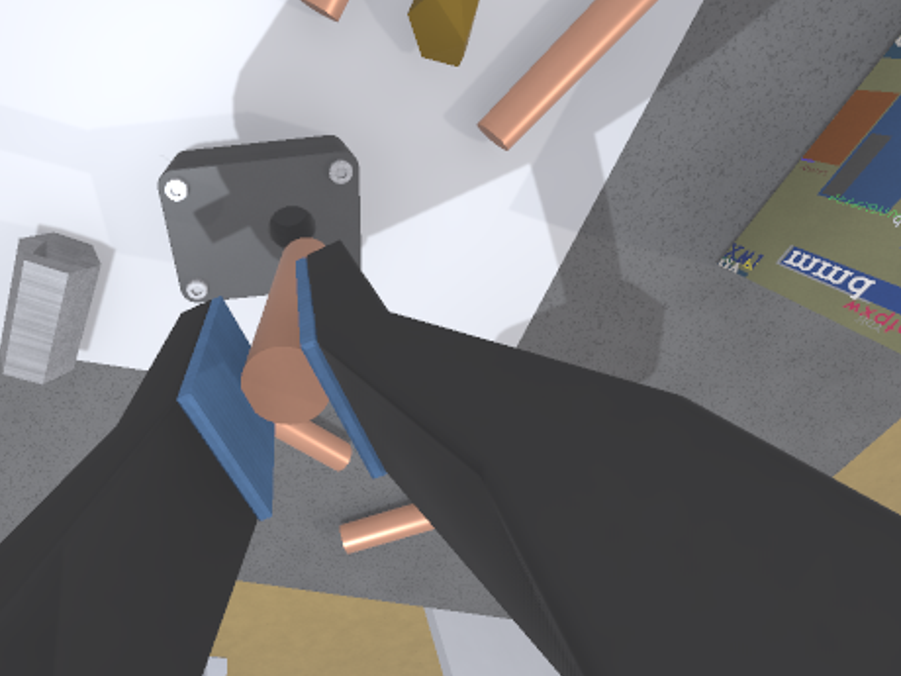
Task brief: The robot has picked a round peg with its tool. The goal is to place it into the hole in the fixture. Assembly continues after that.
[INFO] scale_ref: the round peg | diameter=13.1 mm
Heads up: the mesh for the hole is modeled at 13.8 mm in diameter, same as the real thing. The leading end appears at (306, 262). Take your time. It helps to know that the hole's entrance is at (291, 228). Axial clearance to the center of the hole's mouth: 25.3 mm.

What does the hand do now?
Tilt the round peg's rear end 7° right and 8° to the far side, pivoting on its leading end. Shift the round peg 2.3 mm left. Then guide it straight in.
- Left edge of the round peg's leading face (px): (281, 266)
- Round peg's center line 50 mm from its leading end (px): (288, 371)
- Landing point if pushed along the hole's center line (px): (299, 226)
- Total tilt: 10°
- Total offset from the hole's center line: 2.3 mm
